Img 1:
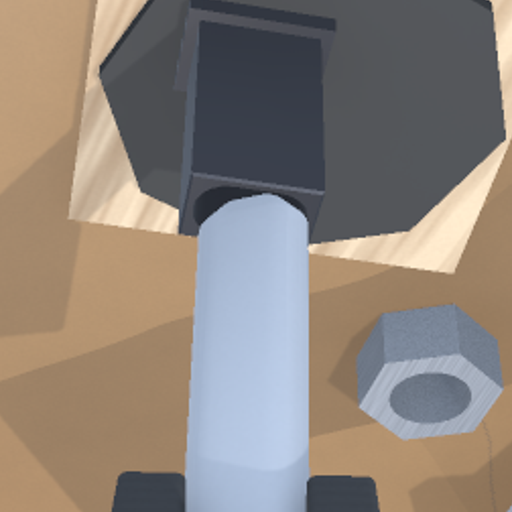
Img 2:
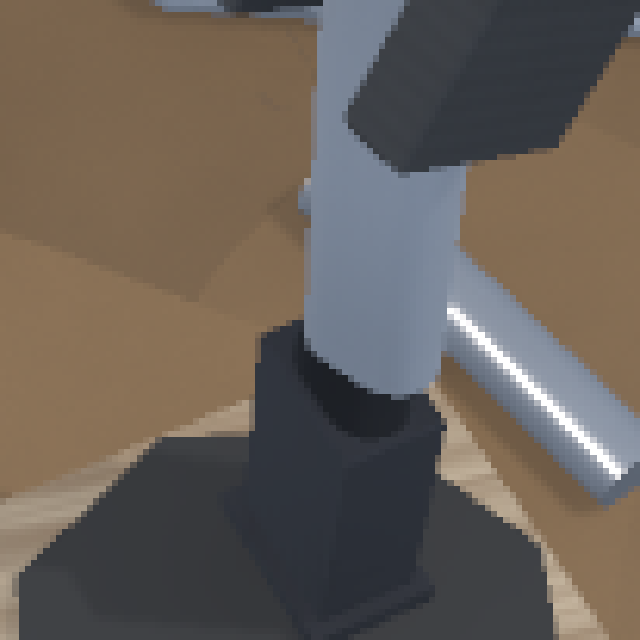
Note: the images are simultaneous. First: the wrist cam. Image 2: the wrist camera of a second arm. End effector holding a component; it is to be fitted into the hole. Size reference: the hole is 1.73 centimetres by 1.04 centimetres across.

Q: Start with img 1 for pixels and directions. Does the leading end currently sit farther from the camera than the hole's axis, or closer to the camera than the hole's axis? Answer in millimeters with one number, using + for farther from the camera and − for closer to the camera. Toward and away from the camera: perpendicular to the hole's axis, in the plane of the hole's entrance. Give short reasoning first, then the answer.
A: Img 1: leading end at x=253, y=209, hole at x=250, y=215
Img 2: leading end at x=371, y=365, hole at x=352, y=377
Let g be the gap along the axis, d the offset away from img 1's camera, and s the offset to the right in img 1
s ≈ 0.5 mm
In img 1 it looks -0.8 mm out along the axis: 0.7 g + 0.72 d = -0.8
In img 2 it looks 1.6 mm out along the axis: 0.57 g - 0.6 d - 0.56 s = 1.6
Solving: g = 1.1 mm, d = -2.1 mm
Final answer: -2.1
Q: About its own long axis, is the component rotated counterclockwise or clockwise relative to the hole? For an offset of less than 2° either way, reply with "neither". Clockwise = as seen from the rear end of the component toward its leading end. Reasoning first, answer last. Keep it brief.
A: Across its leading end, its midline runs from x=222, y=216 to x=285, y=203
Matched to the hole, that would run from x=221, y=205 to x=285, y=214
So it's rolled about 28° counterclockwise
Final answer: counterclockwise
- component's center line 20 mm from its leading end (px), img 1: x=250, y=316
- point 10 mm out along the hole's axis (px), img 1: x=249, y=264
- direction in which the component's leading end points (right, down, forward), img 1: [0.03, -0.79, 0.61]
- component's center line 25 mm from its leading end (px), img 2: x=382, y=233
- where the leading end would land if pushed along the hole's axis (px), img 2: x=370, y=370
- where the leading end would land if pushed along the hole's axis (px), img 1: x=253, y=204
